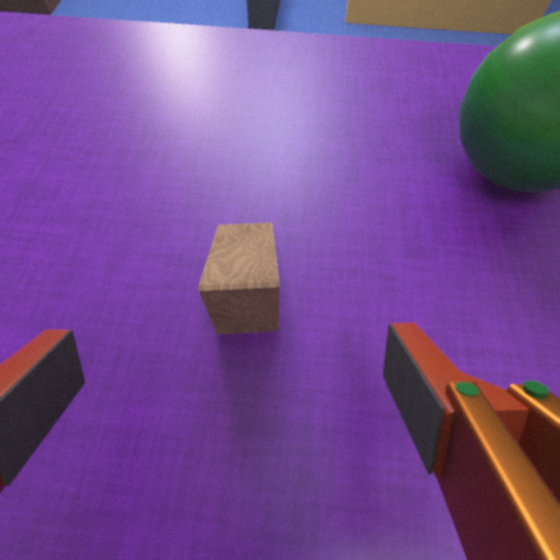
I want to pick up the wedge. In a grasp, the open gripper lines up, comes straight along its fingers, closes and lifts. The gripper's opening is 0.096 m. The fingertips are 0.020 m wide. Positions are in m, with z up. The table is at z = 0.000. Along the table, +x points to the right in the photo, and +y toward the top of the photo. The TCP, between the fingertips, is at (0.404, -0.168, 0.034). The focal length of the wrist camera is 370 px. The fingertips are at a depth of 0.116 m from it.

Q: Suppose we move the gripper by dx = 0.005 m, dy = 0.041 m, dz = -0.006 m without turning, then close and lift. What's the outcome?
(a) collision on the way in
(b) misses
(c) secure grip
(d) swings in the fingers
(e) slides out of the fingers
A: c

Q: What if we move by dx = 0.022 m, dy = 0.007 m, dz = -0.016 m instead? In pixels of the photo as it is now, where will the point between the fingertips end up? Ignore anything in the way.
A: (300, 348)
